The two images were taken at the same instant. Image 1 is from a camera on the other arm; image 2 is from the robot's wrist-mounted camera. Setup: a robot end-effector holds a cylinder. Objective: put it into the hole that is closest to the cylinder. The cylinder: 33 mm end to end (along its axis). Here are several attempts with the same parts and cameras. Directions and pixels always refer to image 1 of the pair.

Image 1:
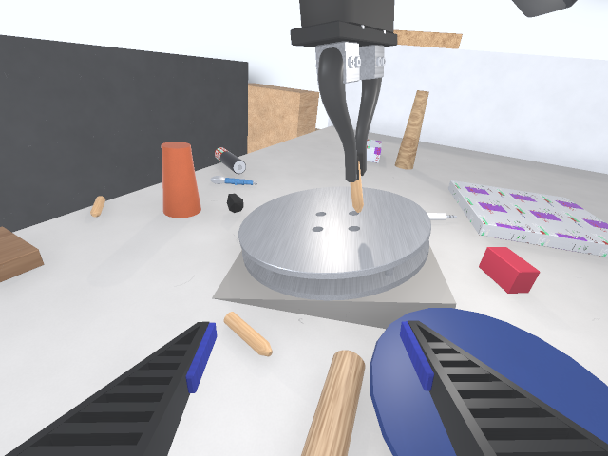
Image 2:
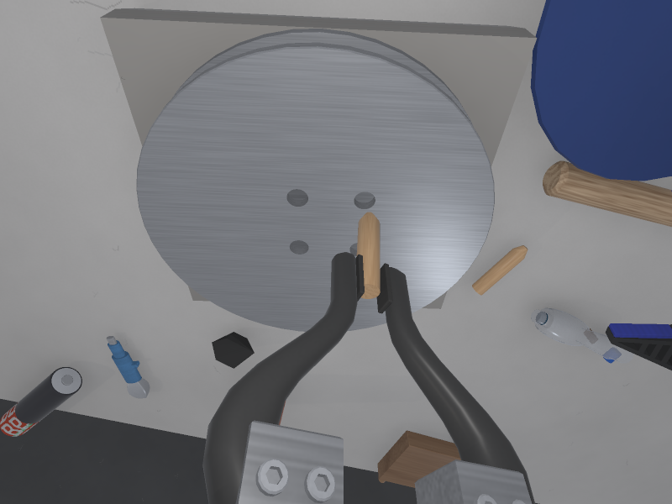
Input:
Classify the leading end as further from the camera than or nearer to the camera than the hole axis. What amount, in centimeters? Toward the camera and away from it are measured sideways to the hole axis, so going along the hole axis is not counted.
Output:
0.1 cm nearer
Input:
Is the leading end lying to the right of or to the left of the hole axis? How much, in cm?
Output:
0.3 cm right
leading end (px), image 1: (358, 211)
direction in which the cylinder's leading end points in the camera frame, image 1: [0.16, 0.92, 0.36]

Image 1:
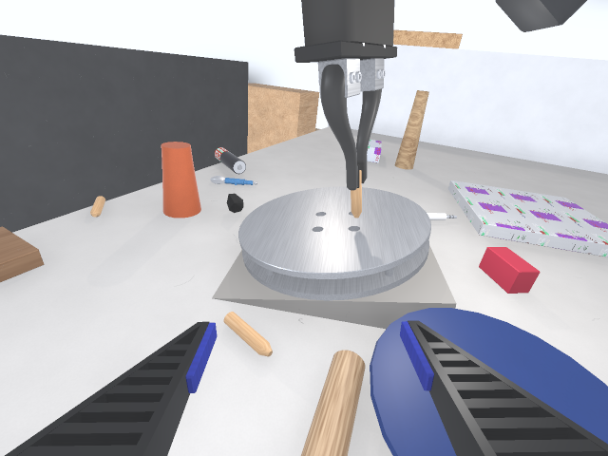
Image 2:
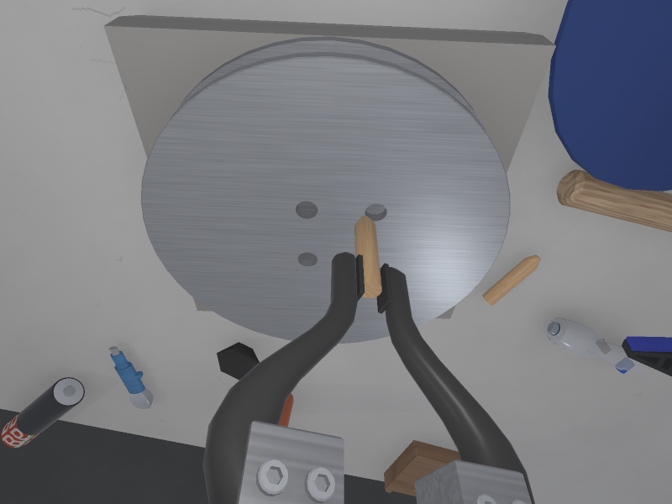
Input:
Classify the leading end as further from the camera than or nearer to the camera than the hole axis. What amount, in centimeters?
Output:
0.5 cm further
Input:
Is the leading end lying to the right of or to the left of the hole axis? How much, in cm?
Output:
0.2 cm right
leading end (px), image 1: (356, 217)
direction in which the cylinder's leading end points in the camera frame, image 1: [0.09, 0.90, 0.43]

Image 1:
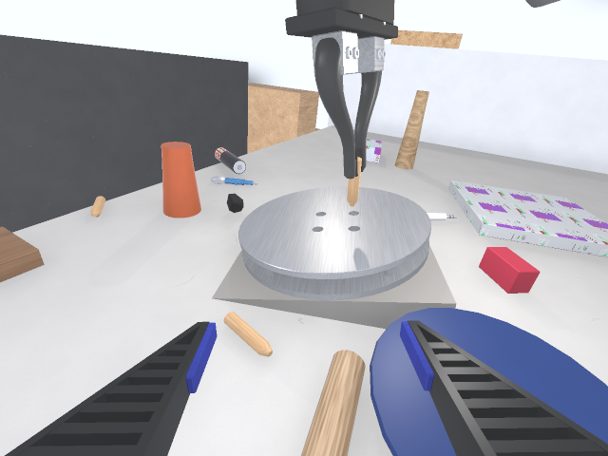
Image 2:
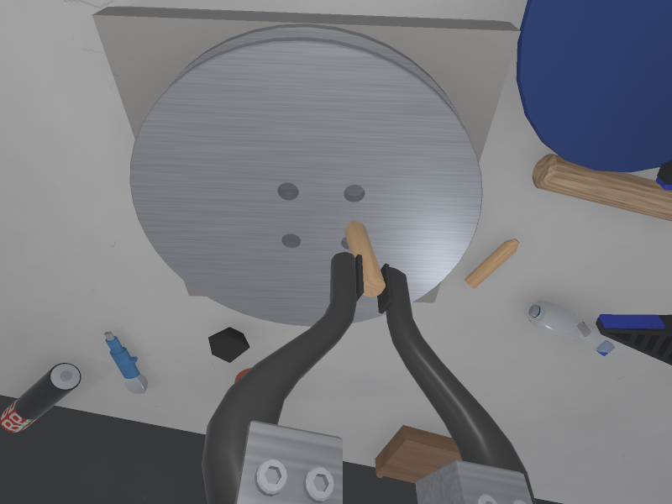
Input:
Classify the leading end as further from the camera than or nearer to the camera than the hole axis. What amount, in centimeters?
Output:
0.1 cm further
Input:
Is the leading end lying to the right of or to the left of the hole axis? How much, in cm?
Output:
0.1 cm left
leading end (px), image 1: (351, 205)
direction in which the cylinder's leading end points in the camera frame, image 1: [0.02, 0.82, 0.57]

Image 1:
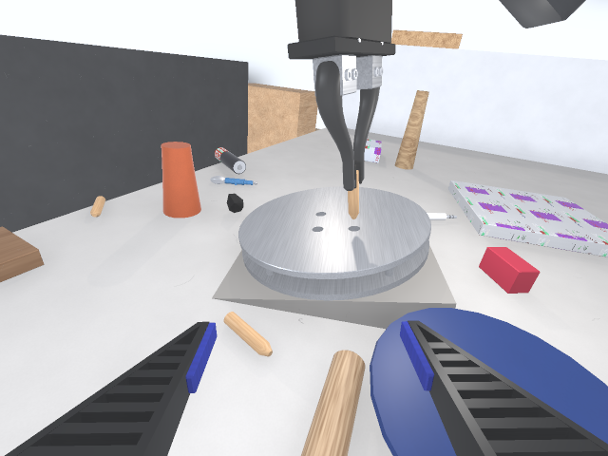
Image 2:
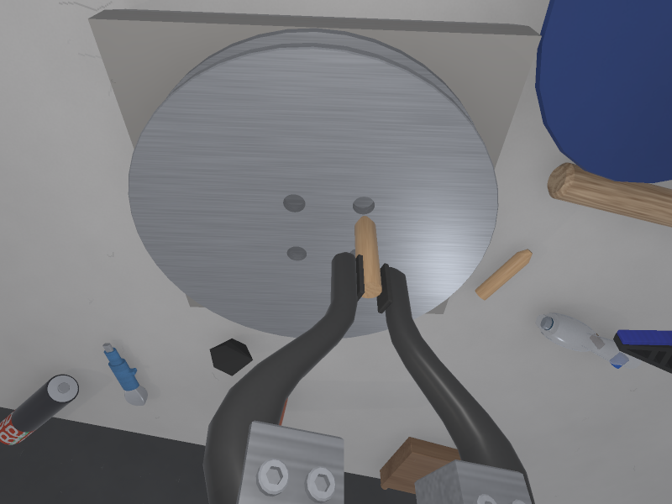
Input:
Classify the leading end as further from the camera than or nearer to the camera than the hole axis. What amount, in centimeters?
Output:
0.0 cm
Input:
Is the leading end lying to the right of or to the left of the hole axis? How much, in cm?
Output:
0.0 cm
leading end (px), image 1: (353, 218)
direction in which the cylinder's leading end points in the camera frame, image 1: [0.09, 0.90, 0.43]

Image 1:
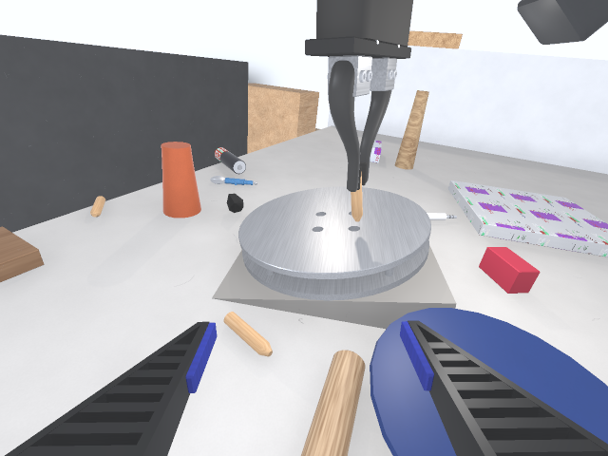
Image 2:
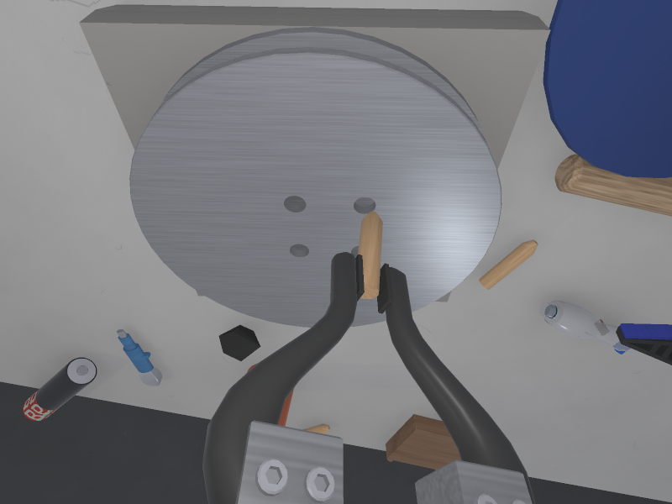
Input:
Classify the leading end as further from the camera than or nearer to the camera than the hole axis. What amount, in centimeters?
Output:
0.2 cm nearer
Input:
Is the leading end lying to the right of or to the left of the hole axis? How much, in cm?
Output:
0.2 cm right
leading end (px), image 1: (357, 220)
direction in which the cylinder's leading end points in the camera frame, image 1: [0.09, 0.93, 0.34]

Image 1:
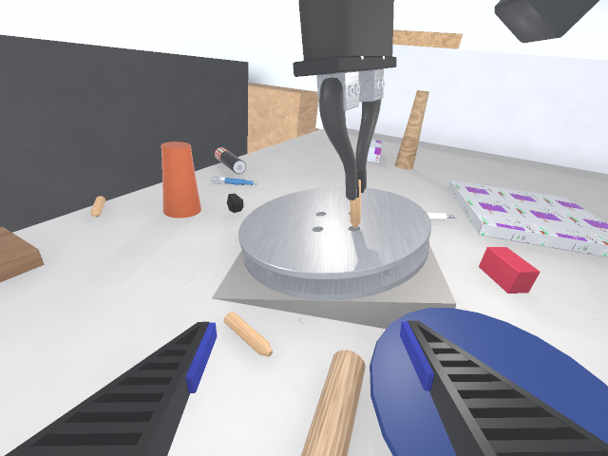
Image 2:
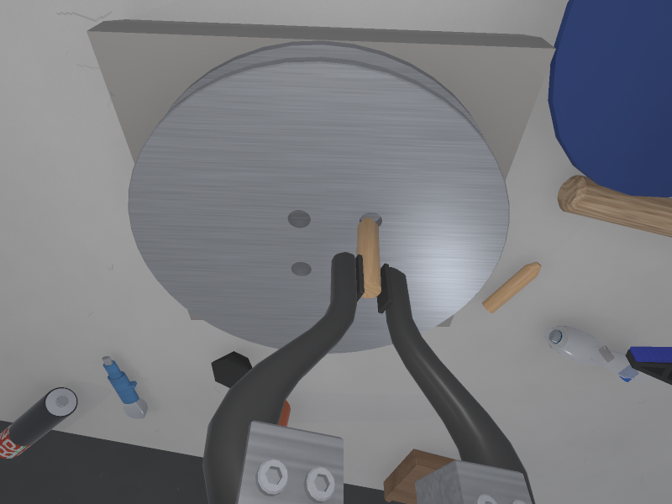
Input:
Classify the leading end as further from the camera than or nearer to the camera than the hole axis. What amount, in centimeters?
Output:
0.1 cm further
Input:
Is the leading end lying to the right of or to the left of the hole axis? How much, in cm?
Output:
0.1 cm right
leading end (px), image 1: (355, 226)
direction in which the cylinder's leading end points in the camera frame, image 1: [0.07, 0.92, 0.39]
